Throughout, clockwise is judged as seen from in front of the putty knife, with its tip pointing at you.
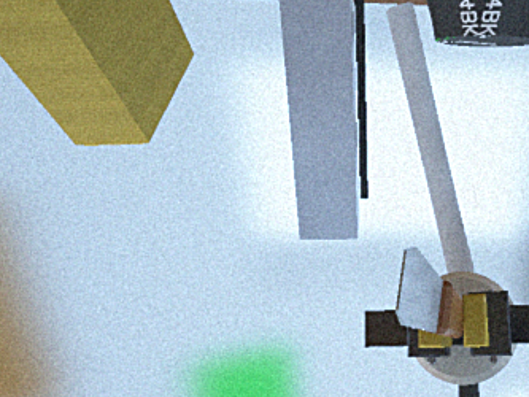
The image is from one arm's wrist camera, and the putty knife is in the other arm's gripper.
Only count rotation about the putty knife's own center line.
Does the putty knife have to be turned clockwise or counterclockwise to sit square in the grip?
Counterclockwise
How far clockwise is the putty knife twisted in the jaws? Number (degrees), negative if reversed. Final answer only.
9.1
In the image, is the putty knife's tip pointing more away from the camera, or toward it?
Toward
